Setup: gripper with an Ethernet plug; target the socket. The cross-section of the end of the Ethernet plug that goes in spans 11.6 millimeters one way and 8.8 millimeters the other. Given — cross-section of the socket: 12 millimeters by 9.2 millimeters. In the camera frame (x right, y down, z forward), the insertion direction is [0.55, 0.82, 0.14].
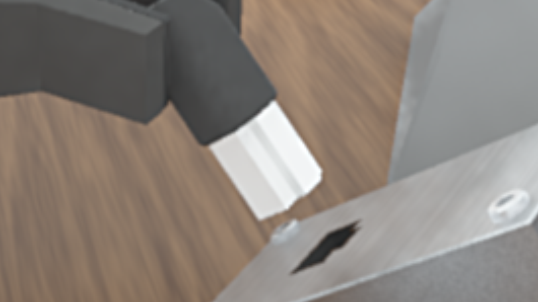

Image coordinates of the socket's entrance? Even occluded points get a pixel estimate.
(325,247)
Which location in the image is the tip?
(291,196)
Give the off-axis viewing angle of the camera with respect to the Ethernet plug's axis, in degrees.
79 degrees
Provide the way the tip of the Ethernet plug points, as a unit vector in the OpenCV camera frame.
[0.55, 0.82, 0.14]
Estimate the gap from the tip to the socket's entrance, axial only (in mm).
10 mm
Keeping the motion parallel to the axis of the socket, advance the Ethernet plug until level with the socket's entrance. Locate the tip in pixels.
(325,247)
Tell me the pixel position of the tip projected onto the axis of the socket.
(291,196)
